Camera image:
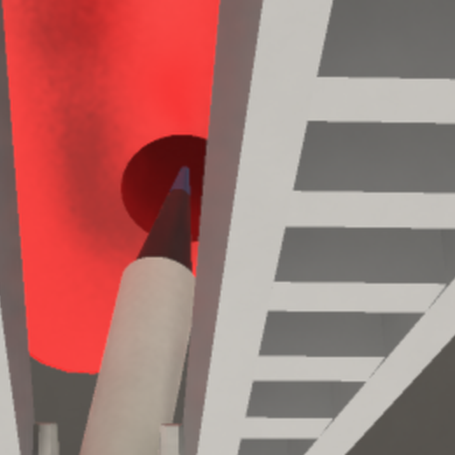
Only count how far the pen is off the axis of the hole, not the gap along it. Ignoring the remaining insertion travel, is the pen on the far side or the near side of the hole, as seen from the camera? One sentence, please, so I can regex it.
It is on the near side.
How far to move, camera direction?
4.8 mm away from the camera.
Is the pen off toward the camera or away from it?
toward
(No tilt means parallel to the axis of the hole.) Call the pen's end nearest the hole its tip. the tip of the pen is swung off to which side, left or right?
right
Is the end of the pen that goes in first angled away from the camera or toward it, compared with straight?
toward
